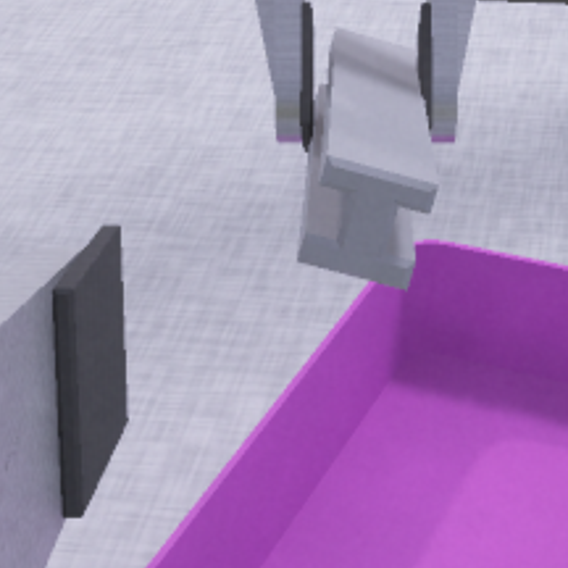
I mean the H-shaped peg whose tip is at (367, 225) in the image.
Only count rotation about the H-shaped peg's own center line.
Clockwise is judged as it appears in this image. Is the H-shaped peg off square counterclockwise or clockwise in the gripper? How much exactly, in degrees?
Clockwise, 16 degrees
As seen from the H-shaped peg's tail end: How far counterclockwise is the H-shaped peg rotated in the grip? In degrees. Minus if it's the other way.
16
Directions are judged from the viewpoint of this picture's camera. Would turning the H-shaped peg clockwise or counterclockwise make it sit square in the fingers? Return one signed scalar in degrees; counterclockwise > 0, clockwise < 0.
16
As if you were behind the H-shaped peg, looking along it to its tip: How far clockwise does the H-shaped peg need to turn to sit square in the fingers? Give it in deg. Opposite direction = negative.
16
